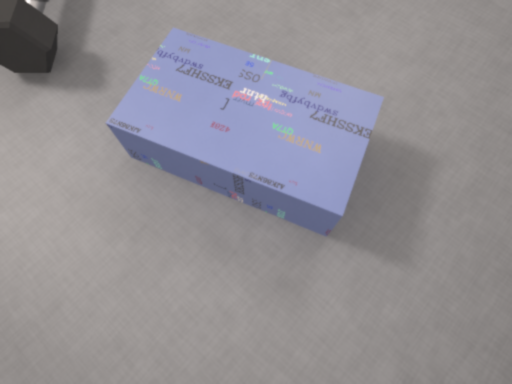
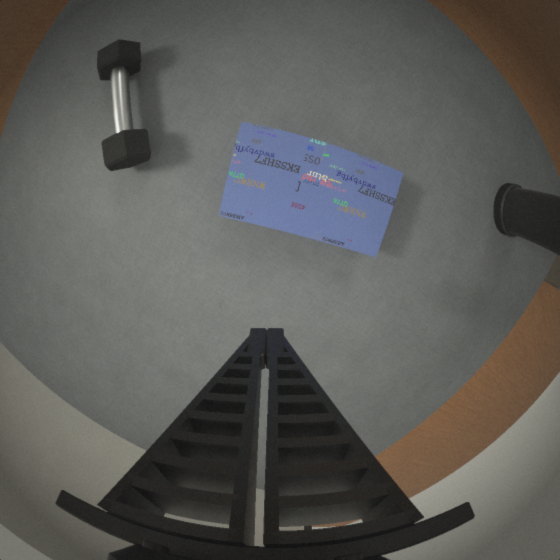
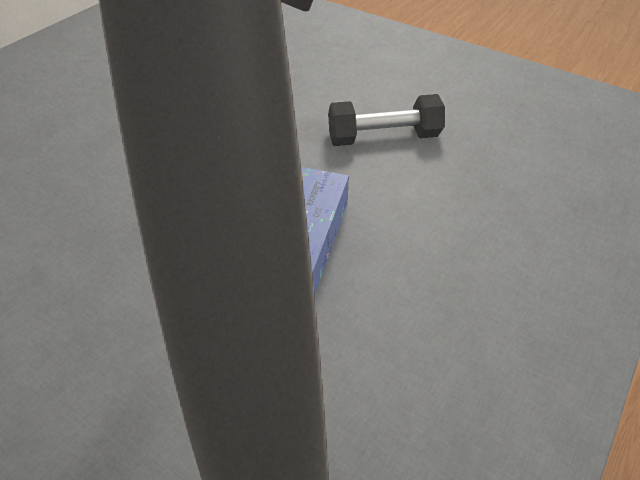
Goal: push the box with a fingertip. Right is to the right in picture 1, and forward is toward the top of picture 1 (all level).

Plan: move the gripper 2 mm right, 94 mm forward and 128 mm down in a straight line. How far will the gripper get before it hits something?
All the way
